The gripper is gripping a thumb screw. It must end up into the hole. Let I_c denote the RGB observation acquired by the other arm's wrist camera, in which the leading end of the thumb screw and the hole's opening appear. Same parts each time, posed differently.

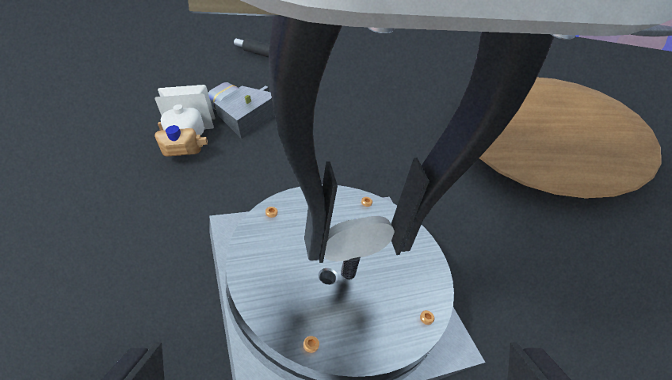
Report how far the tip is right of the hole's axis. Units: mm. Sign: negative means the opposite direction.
7

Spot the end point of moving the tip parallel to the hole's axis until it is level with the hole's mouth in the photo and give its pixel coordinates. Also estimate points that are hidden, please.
(346, 278)

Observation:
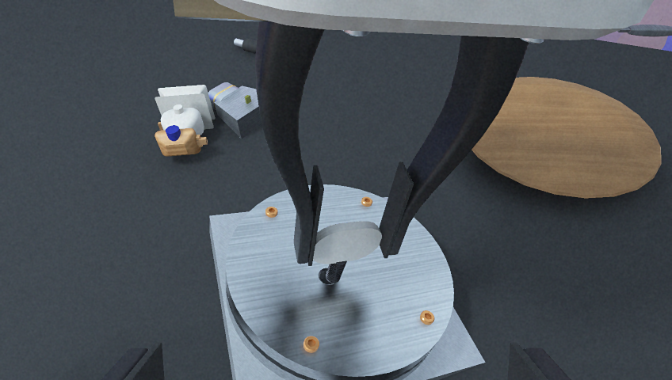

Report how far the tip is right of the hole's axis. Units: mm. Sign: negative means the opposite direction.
2

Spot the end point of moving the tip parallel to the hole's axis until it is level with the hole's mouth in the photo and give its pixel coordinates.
(332, 277)

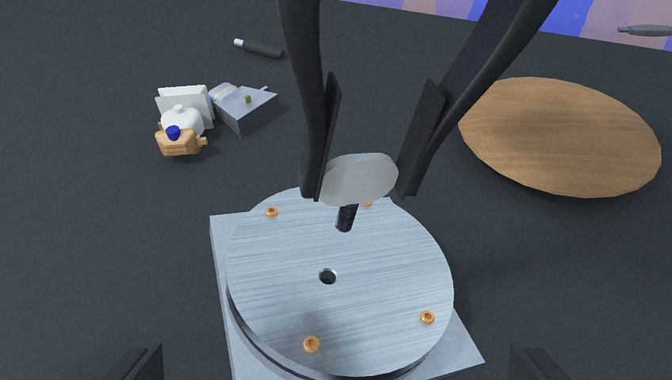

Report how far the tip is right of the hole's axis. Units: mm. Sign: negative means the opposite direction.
0

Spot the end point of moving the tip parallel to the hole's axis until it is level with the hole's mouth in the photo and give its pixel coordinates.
(328, 276)

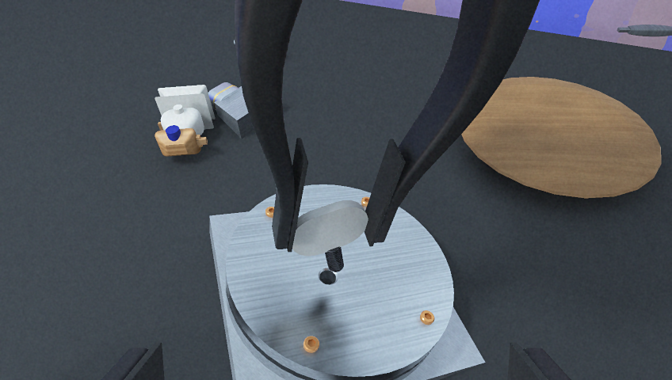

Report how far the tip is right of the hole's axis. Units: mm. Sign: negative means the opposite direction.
2

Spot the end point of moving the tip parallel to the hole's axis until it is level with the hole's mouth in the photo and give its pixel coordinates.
(330, 284)

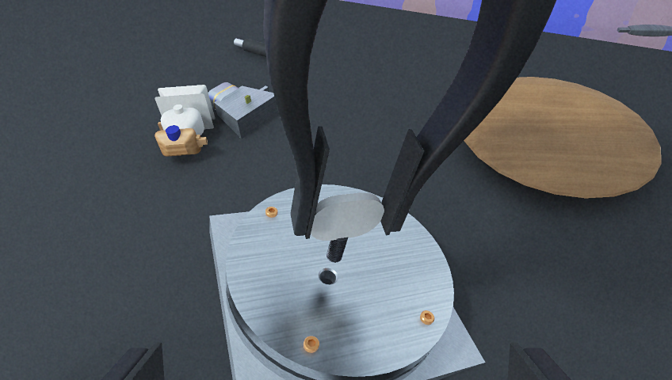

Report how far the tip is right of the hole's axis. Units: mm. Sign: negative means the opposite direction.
0

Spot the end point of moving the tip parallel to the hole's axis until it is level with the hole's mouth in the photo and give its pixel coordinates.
(328, 276)
